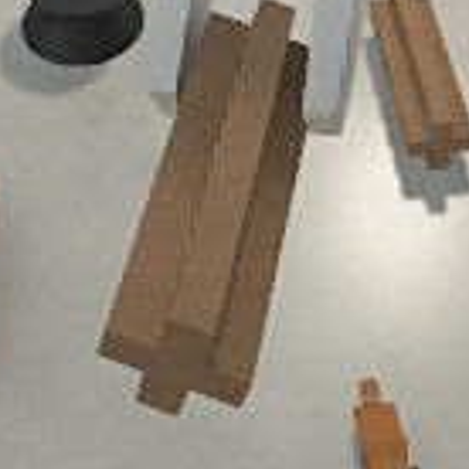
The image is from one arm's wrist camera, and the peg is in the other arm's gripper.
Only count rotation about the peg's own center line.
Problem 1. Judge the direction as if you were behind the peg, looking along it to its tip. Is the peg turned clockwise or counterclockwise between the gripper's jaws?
counterclockwise
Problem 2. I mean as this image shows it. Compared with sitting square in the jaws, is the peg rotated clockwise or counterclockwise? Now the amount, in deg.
clockwise, 19.4°
